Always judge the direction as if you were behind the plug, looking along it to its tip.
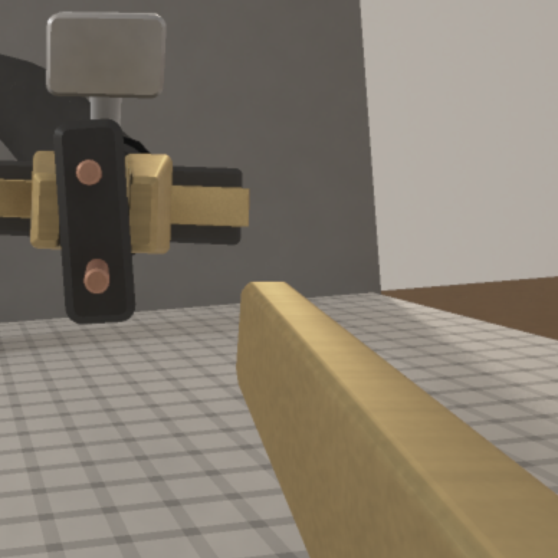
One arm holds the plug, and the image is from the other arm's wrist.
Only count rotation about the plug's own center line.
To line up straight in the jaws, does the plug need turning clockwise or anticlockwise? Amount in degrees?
anticlockwise, 6.1 deg
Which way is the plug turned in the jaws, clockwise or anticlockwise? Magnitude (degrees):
clockwise, 6.1 deg
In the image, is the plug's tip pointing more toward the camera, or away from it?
toward
